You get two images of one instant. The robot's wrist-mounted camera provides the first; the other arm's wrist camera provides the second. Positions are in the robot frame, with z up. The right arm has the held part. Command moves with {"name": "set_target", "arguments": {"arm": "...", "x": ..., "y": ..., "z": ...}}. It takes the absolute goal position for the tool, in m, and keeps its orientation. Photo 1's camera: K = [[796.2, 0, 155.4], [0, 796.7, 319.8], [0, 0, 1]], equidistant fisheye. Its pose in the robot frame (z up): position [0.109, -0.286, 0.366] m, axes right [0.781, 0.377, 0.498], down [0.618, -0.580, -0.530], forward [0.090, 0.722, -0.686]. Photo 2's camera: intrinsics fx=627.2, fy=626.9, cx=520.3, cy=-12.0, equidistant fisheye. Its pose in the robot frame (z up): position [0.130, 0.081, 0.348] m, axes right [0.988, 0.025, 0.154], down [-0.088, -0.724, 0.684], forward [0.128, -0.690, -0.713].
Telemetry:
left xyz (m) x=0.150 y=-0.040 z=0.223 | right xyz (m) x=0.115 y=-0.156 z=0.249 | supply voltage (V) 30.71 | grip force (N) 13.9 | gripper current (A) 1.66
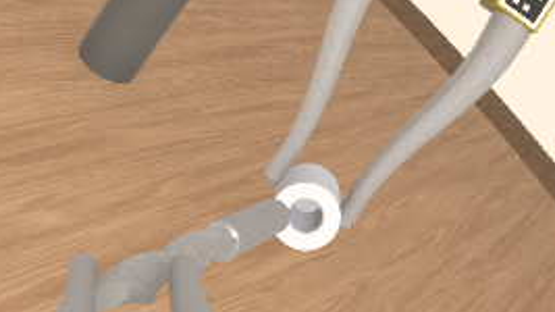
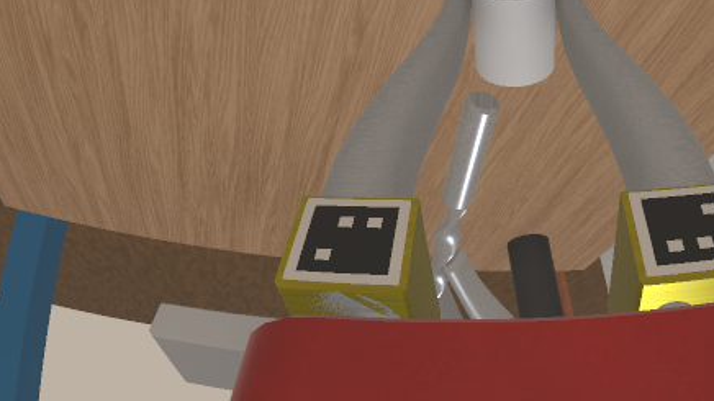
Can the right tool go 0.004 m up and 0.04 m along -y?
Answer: {"name": "set_target", "arguments": {"arm": "right", "x": 0.115, "y": -0.196, "z": 0.253}}
